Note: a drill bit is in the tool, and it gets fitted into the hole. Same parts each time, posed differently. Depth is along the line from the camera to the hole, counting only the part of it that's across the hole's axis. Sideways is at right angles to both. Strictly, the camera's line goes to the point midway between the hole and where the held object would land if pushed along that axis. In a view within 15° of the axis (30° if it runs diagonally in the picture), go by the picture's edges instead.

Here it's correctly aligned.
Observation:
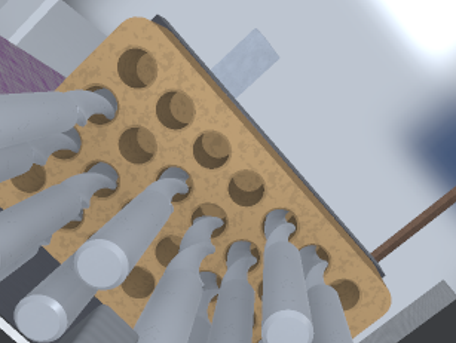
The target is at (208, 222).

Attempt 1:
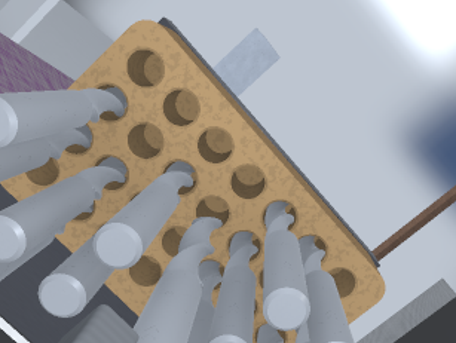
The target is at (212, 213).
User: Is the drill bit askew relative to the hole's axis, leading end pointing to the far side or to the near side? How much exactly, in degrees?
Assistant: 0 degrees
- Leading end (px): (207, 223)

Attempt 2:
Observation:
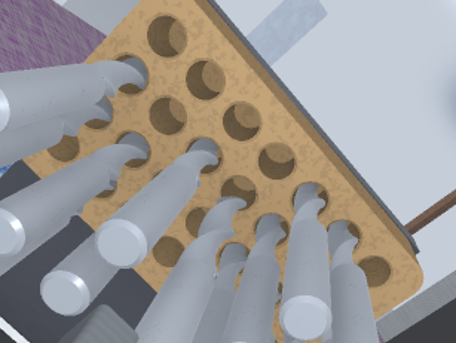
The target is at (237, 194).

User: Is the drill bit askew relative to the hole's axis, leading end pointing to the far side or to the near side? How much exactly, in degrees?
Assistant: 0 degrees
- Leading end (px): (231, 202)

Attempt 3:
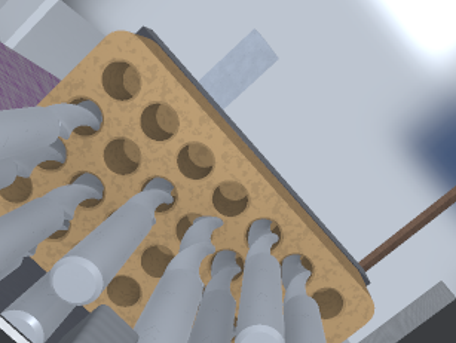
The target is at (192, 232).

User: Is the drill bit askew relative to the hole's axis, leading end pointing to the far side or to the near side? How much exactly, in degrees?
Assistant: 0 degrees
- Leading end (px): (208, 222)

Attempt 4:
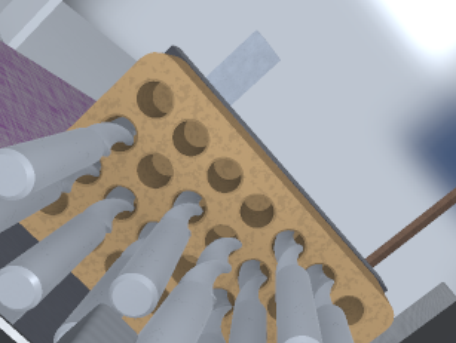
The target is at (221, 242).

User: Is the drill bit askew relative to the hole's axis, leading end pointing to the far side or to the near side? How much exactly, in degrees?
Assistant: 4 degrees to the far side
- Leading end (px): (227, 244)

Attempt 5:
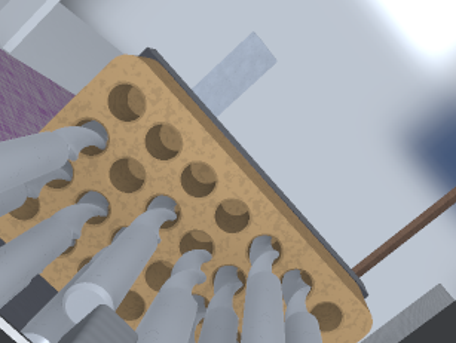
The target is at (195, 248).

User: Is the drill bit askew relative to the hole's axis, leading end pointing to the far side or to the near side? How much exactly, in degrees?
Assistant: 8 degrees to the far side
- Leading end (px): (197, 256)

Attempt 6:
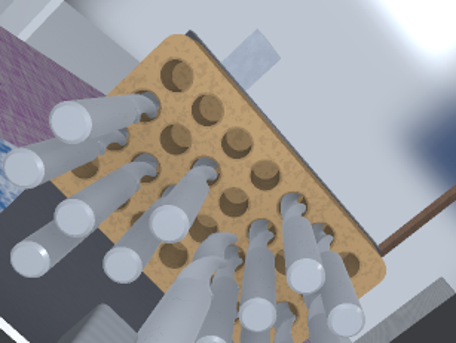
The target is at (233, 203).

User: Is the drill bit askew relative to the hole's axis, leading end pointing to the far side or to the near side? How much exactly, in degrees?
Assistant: 3 degrees to the far side
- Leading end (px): (222, 238)

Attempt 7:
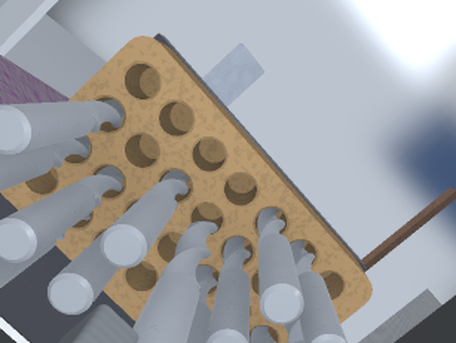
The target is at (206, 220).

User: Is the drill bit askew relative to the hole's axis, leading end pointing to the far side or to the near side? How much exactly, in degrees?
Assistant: 0 degrees
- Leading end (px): (202, 227)
